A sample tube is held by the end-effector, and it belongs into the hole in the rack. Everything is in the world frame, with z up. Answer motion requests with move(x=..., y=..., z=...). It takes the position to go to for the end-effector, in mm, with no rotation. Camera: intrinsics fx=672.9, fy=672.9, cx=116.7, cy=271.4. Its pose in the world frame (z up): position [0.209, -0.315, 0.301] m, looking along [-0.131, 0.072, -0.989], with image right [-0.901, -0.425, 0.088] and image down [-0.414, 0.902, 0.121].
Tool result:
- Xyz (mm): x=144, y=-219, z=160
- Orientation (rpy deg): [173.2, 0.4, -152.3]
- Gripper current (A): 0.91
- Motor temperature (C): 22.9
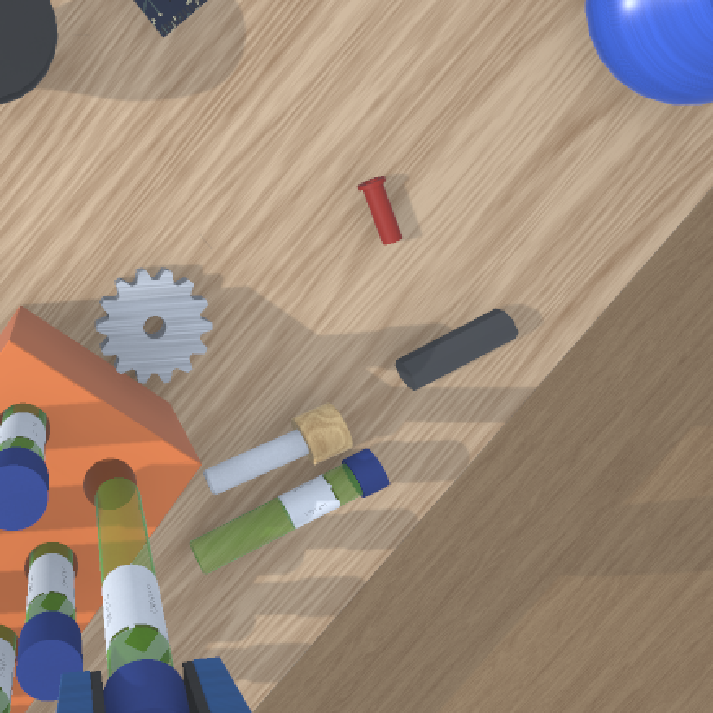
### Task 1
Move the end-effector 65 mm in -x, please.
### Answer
move(x=79, y=-219, z=160)
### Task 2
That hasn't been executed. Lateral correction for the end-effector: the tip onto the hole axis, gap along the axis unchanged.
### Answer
move(x=146, y=-219, z=160)
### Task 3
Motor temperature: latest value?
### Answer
22.9 C
